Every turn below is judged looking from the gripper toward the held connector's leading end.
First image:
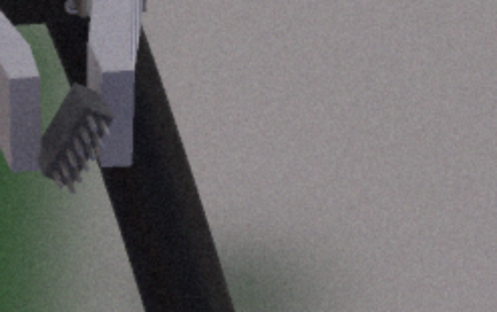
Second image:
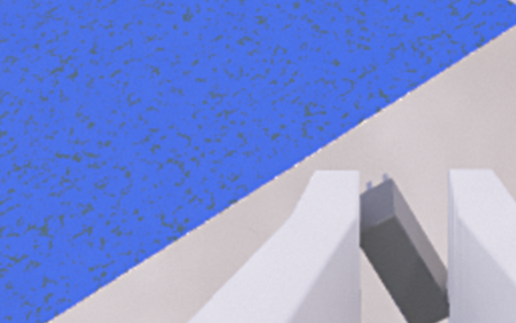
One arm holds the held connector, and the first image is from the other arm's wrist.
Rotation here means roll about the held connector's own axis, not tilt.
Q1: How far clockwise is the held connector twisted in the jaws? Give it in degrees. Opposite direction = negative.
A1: -29.0
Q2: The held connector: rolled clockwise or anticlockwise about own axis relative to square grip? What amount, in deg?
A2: 29.0° anticlockwise
